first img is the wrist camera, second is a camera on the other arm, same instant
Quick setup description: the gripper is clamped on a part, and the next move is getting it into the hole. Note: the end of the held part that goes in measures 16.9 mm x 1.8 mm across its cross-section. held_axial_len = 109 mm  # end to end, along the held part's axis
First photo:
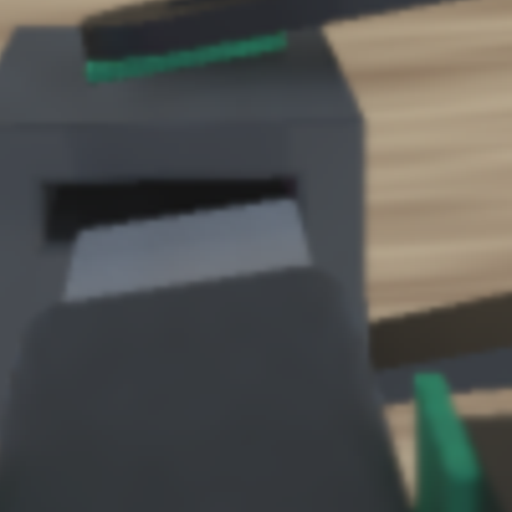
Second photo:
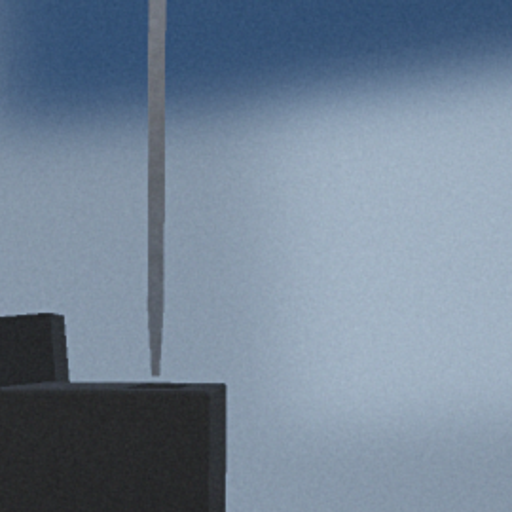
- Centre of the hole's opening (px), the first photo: [169, 212]
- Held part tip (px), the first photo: [188, 220]
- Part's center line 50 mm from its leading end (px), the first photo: [190, 366]
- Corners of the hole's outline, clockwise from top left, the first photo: [41, 183], [296, 178], [297, 240], [43, 245]
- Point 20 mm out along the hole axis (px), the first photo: [169, 260]
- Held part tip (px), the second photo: [154, 374]
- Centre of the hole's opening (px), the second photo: [160, 386]
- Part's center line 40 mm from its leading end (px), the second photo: [156, 29]
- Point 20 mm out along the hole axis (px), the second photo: [160, 217]
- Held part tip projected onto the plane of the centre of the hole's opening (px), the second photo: [154, 386]
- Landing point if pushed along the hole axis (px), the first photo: [187, 217]
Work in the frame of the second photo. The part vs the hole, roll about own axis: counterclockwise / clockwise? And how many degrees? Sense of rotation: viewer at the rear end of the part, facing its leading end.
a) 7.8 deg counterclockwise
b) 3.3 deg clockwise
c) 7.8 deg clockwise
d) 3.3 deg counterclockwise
a
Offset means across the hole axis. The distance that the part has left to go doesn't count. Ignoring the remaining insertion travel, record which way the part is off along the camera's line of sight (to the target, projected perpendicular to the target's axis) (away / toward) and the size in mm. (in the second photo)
Toward, 1 mm
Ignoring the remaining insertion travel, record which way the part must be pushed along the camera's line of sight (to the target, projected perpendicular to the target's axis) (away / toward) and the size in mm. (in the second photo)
Away, 1 mm
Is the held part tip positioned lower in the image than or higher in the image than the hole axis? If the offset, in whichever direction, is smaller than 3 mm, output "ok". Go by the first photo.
ok
